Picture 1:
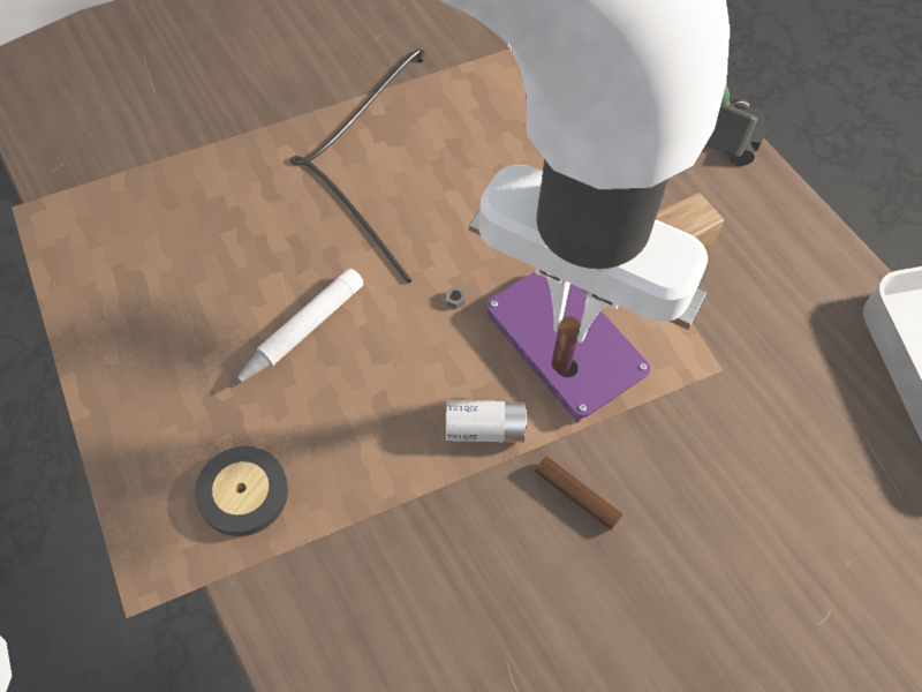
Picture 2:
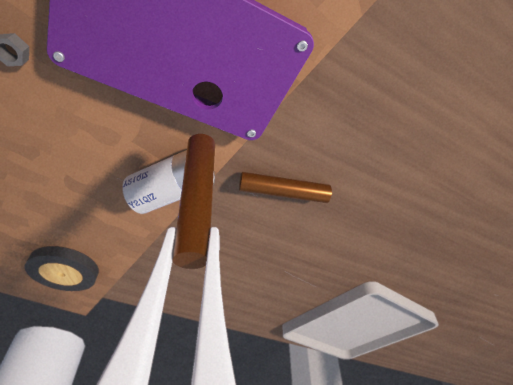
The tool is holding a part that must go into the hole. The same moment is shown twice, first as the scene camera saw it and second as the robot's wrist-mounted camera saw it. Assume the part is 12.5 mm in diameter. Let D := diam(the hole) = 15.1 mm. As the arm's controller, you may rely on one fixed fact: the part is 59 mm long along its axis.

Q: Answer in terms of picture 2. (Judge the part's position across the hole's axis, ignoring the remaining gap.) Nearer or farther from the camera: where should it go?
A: nearer

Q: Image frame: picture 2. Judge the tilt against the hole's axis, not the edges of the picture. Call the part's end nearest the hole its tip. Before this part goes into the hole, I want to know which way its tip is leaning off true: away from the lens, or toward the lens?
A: Toward the lens

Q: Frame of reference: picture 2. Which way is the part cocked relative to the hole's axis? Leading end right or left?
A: left
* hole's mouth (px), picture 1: x=566, y=367
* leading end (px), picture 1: x=561, y=363
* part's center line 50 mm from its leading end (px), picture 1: x=568, y=332
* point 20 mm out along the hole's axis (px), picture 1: x=570, y=352
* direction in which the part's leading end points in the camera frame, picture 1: [0.01, 0.38, 0.93]
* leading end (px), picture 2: x=201, y=143
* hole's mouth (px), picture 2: x=207, y=95
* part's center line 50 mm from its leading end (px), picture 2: x=192, y=238
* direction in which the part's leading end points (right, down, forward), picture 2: [-0.04, -0.76, 0.65]
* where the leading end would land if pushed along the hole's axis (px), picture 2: x=206, y=116
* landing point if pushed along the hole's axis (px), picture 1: x=557, y=380
